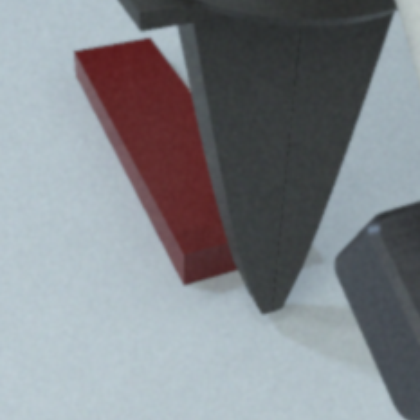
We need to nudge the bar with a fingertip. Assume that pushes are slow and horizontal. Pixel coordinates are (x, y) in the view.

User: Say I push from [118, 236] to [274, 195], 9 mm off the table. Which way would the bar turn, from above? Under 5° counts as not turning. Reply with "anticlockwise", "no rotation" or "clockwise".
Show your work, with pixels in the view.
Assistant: In the view, it goes mostly right.
The center of mass is at [163, 136].
The push's line passes below the center of mass.
Pushing right, below the center of mass, turns it counterclockwise.
Answer: anticlockwise
